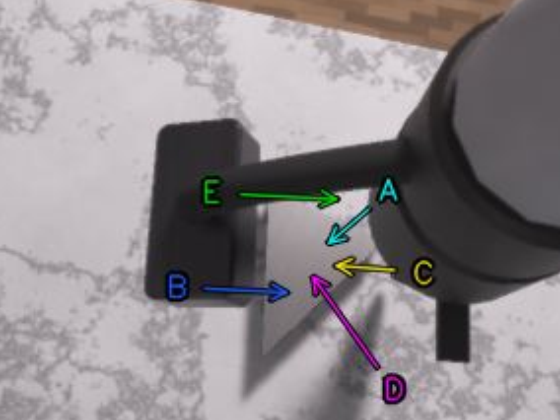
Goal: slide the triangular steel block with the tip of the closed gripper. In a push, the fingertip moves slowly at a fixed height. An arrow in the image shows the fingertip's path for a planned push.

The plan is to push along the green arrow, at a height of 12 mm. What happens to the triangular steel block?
It slides, and turns clockwise by about 45° (seen from above).
